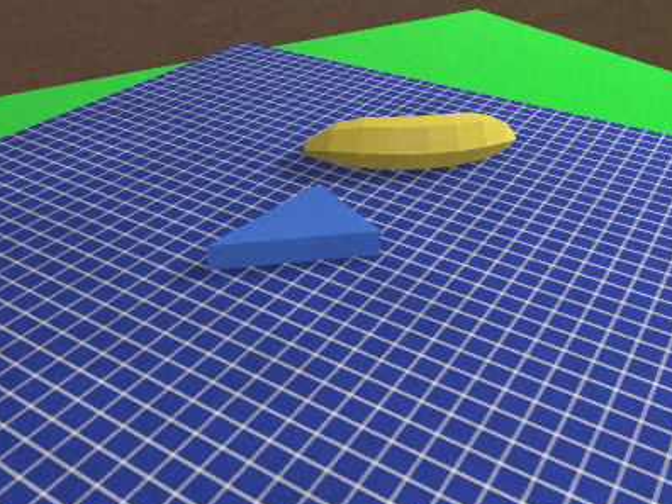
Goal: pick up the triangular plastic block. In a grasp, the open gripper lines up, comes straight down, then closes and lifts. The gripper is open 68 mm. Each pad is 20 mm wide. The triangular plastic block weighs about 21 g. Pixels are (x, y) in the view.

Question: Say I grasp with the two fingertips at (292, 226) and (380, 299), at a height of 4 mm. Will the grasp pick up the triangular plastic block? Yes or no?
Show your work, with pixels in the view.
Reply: Way in: a finger hits the triangular plastic block at (291, 199).
Answer: No
